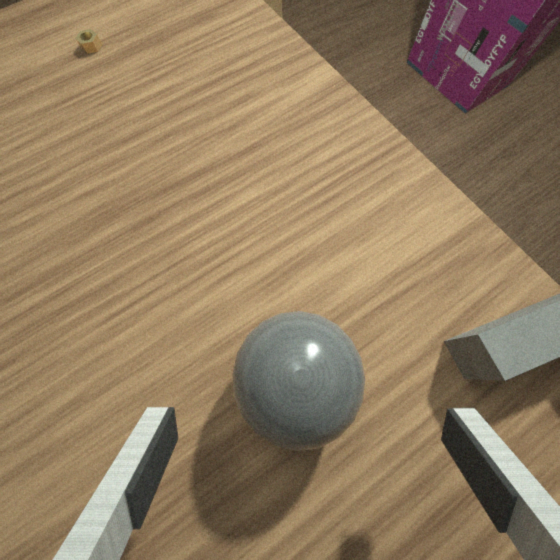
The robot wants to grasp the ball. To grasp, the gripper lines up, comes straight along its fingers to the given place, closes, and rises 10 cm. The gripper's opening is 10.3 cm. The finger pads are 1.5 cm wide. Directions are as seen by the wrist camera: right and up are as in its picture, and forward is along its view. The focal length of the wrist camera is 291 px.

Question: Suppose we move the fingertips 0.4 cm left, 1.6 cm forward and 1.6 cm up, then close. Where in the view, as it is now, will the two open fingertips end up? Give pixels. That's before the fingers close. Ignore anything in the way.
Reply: (181, 369) and (413, 369)

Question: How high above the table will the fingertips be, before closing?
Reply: 4.5 cm

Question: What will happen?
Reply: It's held firmly, and lifts cleanly.

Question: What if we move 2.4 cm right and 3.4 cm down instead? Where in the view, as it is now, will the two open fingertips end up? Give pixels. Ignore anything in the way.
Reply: (239, 508) and (506, 510)
